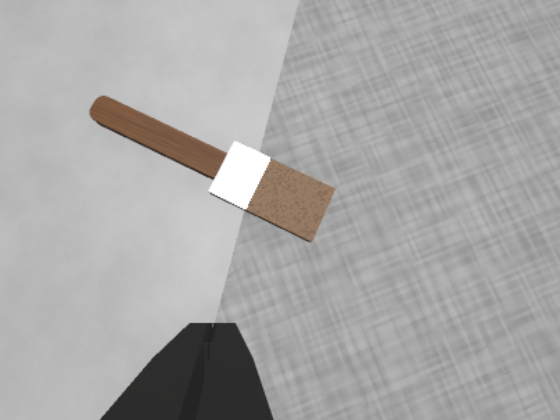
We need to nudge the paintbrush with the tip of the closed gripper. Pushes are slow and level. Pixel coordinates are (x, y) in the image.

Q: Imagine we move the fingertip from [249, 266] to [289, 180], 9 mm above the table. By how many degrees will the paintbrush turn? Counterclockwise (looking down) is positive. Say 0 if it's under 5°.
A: 23

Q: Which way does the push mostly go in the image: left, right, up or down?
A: up
